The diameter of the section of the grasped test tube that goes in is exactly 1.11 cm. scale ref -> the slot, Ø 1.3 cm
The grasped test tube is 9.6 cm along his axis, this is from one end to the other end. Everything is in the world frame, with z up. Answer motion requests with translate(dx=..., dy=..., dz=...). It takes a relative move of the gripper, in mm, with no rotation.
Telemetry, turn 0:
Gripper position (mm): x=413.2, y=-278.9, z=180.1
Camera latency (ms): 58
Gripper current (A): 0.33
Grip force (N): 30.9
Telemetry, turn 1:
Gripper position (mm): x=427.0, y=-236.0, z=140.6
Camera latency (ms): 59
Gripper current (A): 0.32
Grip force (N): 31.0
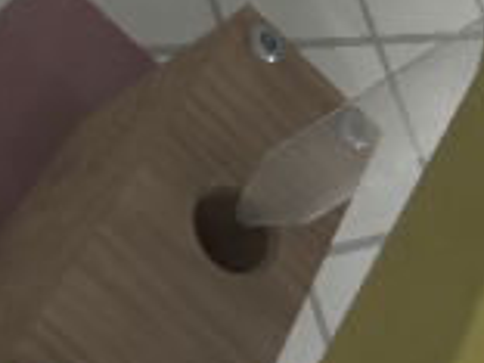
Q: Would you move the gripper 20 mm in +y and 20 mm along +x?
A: translate(dx=20.0, dy=20.0, dz=0.0)

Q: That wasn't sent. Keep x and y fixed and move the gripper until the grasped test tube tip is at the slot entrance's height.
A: translate(dx=0.0, dy=0.0, dz=-1.6)
